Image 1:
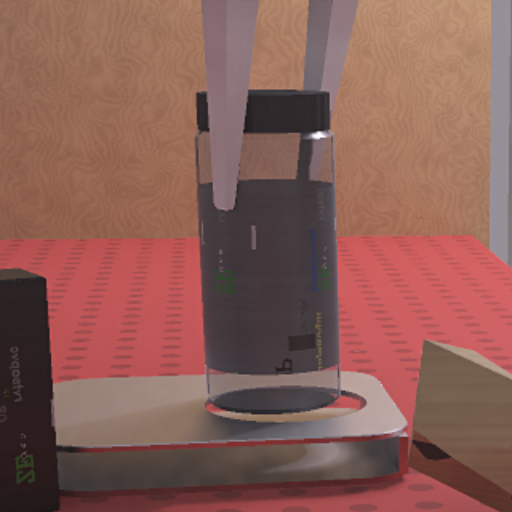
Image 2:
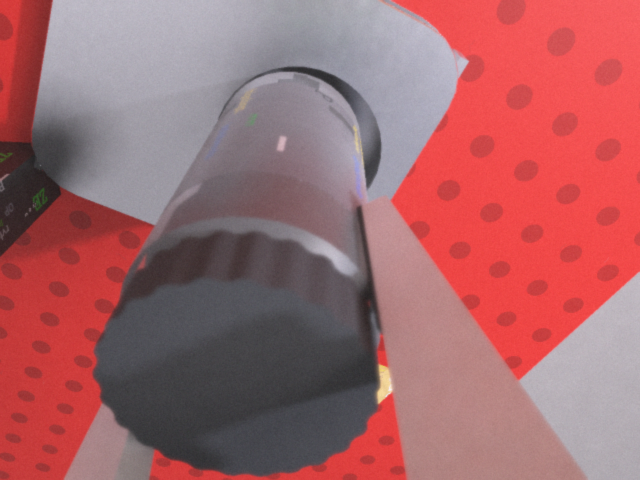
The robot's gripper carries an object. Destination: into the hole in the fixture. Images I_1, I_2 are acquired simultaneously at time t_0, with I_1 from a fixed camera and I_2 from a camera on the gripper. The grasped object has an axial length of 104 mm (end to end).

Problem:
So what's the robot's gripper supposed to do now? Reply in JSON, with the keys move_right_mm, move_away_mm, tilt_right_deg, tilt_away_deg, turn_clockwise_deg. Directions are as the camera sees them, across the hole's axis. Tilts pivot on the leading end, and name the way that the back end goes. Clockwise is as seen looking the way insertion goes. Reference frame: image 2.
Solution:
{"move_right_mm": 3.0, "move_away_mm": 3.3, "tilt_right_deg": 0, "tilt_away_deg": 1, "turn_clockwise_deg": 0}
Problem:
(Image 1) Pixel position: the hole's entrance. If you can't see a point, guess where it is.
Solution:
(286, 403)
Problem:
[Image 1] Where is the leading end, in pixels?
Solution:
(274, 400)
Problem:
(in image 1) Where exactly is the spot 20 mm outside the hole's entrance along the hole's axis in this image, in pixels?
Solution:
(284, 346)
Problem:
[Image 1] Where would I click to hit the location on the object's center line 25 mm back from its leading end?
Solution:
(271, 329)
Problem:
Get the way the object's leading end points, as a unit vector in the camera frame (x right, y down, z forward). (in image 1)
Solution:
[0.00, 0.96, 0.26]
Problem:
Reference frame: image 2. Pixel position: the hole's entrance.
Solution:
(297, 152)
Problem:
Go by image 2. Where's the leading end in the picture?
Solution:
(290, 141)
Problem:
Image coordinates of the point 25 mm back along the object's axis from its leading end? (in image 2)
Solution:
(283, 173)
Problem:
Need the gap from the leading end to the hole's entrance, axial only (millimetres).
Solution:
0.4 mm
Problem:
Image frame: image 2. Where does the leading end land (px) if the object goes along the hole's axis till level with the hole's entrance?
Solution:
(290, 141)
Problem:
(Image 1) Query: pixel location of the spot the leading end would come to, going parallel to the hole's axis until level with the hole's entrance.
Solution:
(274, 401)
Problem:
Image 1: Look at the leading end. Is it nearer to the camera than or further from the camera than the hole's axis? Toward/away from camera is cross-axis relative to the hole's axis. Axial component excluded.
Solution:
further
